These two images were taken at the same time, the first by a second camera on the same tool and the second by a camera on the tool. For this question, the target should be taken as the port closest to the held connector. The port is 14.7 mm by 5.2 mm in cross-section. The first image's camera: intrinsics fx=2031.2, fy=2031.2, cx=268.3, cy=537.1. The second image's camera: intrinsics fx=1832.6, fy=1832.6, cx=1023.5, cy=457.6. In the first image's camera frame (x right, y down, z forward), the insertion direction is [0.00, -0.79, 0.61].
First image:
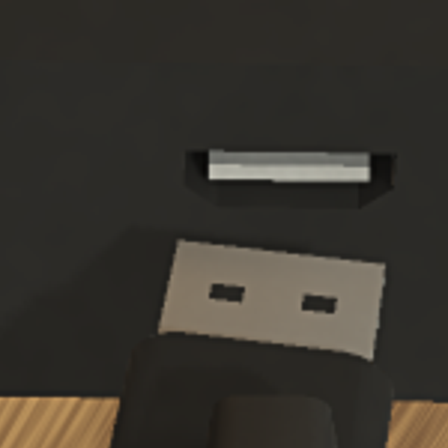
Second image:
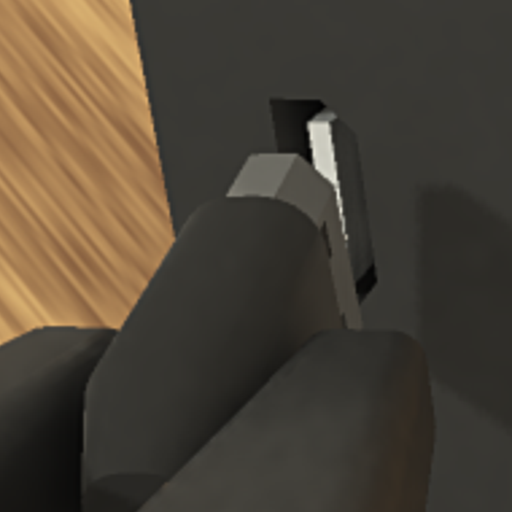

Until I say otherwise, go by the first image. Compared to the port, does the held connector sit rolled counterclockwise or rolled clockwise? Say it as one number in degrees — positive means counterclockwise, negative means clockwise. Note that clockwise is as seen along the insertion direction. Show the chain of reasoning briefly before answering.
Across its tip, its midline runs from [179, 259] to [383, 283]
Matched to the port, that would run from [179, 259] to [383, 283]
So it's rolled about 0°
Final answer: 0

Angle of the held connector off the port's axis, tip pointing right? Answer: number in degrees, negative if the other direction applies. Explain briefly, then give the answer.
Tip at [281, 271]
10 mm back along its center line: [260, 387]
If it were straight, that would be at [281, 381]
The difference has a component of 21.9 px left
At about 15.31 px/mm, that's 21.9 / 15.31 = 1.4 mm
Its tail end leans asin(1.4 / 10) = 8° that way, so its tip points right
Final answer: 8

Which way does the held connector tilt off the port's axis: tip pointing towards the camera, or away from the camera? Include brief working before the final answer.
If it were straight, the held connector would be seen about 45° from end-on
It's seen about 50° from end-on
Its tail end leans 50 - 45 = 5° away from the camera, so its tip points towards the camera
Final answer: Towards

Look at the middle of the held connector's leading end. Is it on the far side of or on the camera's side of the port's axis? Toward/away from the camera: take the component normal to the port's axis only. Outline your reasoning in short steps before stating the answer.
The first image: tip at [281, 271], port at [289, 180]
The second image: tip at [312, 256], port at [327, 209]
Let g be the gap along the axis, d the offset away from the first image's camera, and s the offset to the right in the first image
s ≈ -0.6 mm
In the first image it looks 6.1 mm out along the axis: 0.68 g + 0.74 d = 6.1
In the second image it looks 2.7 mm out along the axis: 0.44 g - 0.68 d - 0.58 s = 2.7
Solving: g = 7.5 mm, d = 1.4 mm
Final answer: Far side
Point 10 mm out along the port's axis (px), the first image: [289, 283]
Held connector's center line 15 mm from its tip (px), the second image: [252, 382]
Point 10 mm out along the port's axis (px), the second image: [274, 261]
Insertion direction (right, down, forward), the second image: [-0.02, -0.44, 0.90]
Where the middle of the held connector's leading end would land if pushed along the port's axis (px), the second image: [349, 217]
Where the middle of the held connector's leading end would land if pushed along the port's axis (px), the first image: [280, 195]

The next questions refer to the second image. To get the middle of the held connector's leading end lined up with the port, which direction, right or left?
Left

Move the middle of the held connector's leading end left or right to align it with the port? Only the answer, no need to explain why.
Left
